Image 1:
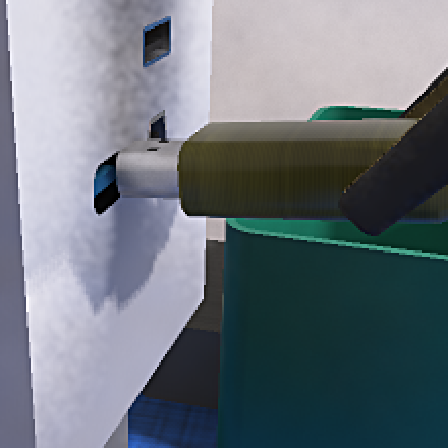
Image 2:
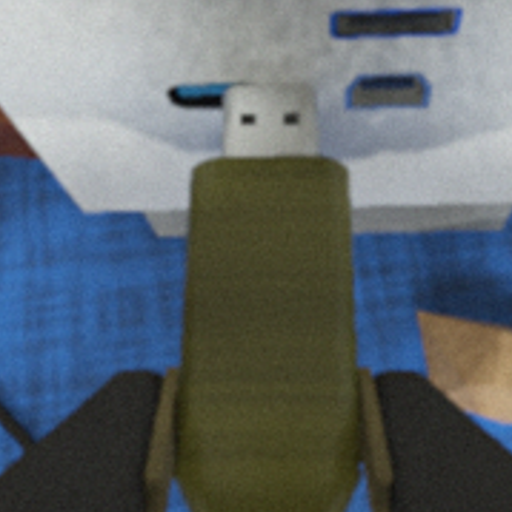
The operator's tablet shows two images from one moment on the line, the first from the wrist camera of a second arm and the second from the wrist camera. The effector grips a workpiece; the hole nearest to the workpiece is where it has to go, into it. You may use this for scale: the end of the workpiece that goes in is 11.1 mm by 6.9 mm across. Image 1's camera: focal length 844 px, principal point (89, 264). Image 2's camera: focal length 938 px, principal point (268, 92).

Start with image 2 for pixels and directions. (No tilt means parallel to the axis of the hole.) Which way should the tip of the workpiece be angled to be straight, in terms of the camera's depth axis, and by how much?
Toward the camera, 5°
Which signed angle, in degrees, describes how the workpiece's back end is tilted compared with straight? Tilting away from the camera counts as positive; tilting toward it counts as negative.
-5°
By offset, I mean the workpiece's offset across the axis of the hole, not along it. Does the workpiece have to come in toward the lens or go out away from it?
out
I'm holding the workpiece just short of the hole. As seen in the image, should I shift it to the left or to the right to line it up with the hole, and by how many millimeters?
To the left, 7 mm
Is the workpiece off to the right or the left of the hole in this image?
The right
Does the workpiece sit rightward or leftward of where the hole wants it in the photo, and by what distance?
Rightward, 7 mm
